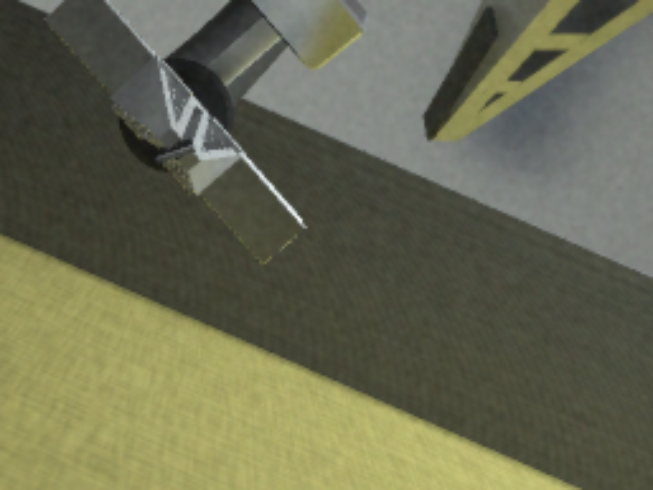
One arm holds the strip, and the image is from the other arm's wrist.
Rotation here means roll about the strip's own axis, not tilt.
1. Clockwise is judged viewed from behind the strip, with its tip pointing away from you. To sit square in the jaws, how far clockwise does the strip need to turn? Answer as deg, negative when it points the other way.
+23.5
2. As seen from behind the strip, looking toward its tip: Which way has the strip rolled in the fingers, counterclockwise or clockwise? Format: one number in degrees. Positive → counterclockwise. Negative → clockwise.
+23.5
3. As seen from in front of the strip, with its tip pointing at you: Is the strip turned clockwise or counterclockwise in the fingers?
Clockwise
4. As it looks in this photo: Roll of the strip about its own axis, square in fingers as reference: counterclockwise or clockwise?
Clockwise
